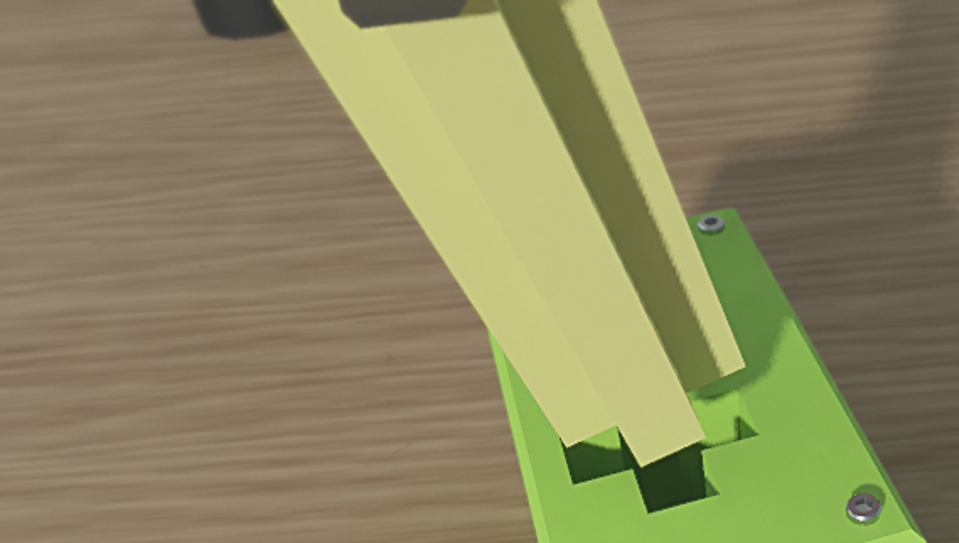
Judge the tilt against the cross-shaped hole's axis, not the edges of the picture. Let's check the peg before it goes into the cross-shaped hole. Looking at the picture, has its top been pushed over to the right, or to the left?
Left
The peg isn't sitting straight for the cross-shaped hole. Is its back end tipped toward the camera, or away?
Toward
